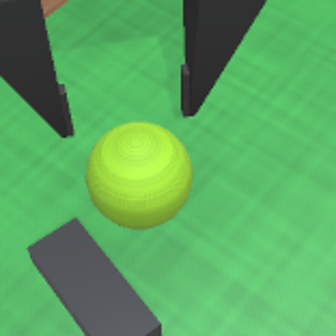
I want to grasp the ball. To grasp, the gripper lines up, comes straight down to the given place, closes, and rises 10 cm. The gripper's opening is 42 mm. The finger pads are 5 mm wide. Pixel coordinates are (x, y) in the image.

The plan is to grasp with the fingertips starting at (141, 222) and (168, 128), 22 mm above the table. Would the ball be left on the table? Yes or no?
No
